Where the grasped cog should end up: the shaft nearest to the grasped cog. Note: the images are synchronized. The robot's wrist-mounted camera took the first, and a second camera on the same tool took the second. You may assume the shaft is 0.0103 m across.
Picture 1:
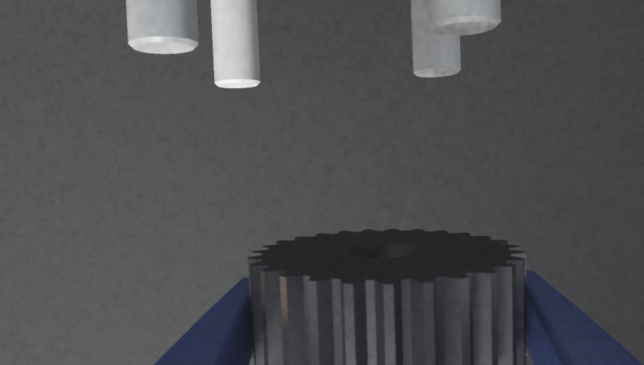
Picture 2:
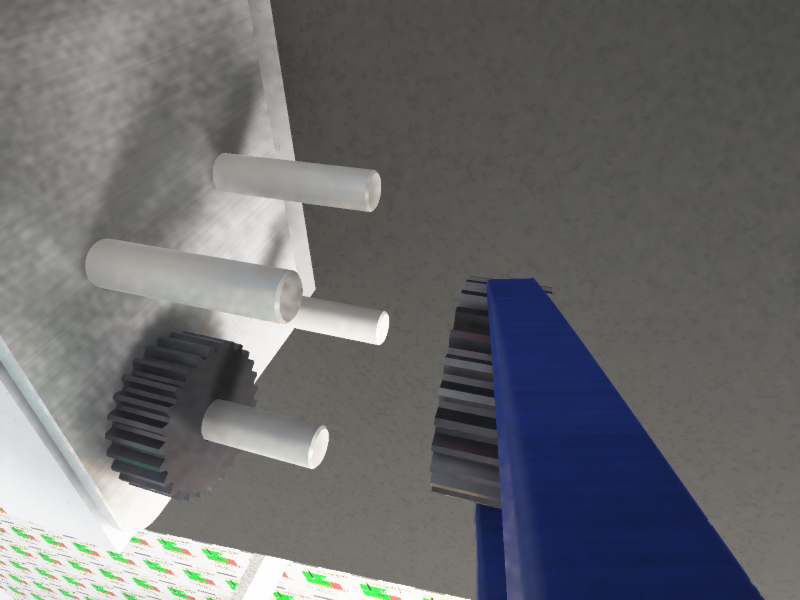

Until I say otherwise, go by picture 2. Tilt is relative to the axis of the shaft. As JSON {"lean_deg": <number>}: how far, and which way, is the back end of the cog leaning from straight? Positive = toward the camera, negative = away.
{"lean_deg": -2}
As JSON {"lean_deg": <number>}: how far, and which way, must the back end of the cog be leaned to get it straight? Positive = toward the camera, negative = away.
{"lean_deg": 2}
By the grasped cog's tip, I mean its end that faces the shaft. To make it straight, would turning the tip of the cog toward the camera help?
No
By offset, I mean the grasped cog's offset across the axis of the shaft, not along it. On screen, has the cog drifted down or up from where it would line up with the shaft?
Down
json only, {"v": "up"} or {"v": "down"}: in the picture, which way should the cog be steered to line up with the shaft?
{"v": "up"}
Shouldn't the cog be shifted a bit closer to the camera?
Yes
